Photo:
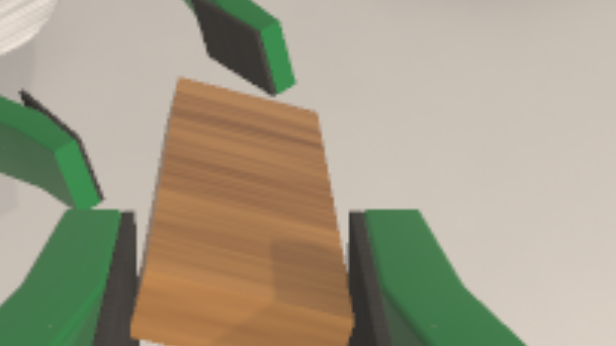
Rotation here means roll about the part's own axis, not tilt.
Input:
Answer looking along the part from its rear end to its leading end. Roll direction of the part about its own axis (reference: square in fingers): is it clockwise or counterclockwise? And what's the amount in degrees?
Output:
15° clockwise

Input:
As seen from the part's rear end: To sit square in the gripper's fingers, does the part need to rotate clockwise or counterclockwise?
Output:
Counterclockwise

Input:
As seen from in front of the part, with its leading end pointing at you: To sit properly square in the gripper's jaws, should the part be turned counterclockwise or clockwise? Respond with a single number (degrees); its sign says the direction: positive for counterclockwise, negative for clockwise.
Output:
-15
